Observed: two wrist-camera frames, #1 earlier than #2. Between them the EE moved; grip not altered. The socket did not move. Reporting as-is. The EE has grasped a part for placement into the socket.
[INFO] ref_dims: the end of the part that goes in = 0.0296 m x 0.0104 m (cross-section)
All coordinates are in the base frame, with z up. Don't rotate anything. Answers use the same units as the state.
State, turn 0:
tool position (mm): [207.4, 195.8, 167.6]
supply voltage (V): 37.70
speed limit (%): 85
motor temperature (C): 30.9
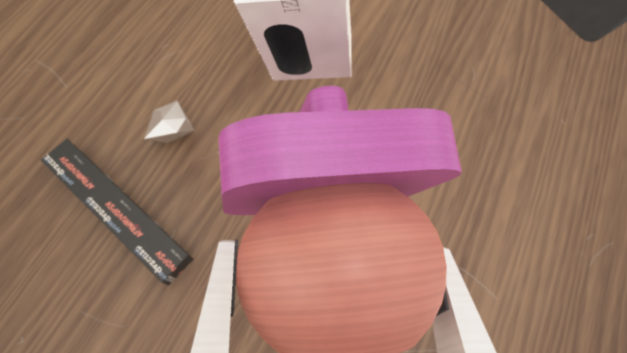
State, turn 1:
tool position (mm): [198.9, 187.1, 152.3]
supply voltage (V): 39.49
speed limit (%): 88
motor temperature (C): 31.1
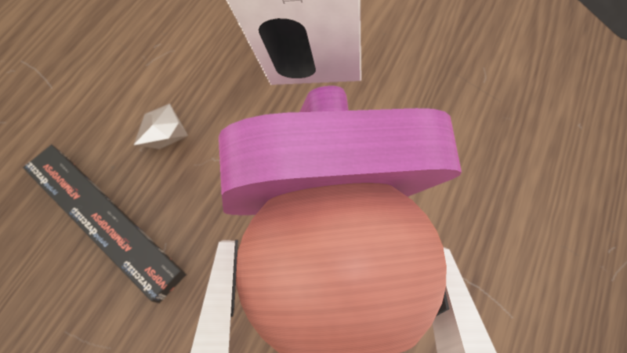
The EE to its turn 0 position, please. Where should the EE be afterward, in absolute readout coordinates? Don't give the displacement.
[207.4, 195.8, 167.6]
